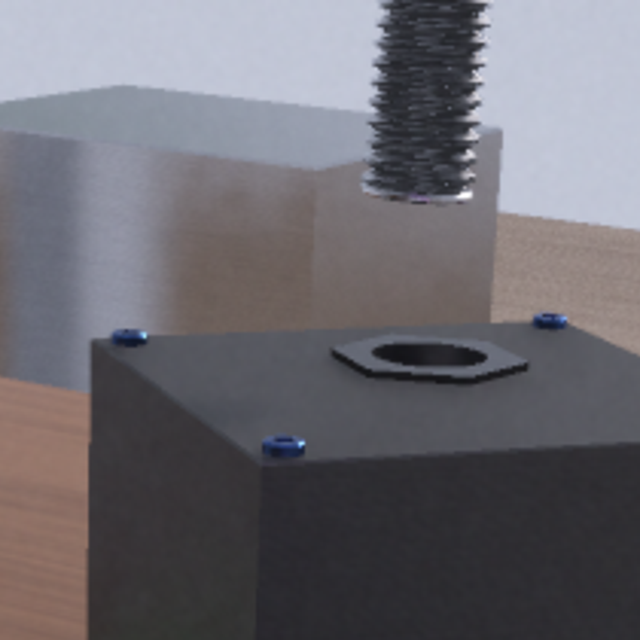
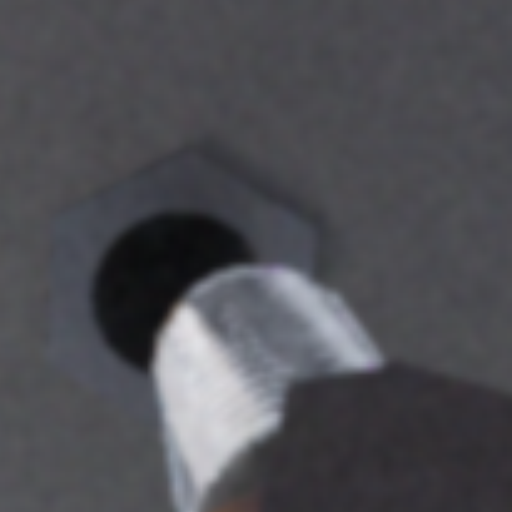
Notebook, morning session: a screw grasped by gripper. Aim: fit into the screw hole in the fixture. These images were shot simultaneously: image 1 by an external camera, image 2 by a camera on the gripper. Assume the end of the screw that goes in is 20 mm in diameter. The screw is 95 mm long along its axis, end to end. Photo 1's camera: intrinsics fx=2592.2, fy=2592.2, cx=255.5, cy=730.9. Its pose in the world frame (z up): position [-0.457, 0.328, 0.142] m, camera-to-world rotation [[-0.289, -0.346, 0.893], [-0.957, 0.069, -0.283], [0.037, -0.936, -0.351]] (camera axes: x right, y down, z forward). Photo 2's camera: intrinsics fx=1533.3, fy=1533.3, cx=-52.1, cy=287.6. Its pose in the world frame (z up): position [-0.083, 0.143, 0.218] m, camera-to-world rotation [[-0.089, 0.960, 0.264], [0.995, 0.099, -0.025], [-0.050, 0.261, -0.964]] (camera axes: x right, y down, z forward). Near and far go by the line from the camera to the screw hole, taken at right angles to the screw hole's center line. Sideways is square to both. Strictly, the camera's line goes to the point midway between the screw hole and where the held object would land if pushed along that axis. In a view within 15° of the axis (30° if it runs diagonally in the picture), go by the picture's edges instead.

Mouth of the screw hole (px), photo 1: (429, 354)
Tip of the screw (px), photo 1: (416, 195)
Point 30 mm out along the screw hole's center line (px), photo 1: (439, 182)
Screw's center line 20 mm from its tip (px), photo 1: (428, 75)
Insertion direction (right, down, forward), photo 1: [-0.04, 0.94, 0.35]
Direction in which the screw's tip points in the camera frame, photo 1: [-0.08, 0.93, 0.36]
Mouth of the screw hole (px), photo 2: (178, 296)
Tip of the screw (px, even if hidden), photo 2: (257, 359)
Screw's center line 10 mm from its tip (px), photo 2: (269, 390)
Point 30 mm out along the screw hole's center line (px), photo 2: (208, 378)
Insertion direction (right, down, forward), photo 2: [0.05, -0.26, 0.96]
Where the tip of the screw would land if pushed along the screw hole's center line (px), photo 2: (222, 285)
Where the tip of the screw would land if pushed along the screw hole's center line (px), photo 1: (406, 357)

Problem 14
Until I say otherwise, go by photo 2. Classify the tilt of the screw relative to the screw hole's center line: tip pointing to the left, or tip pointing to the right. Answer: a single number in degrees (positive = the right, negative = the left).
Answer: 1
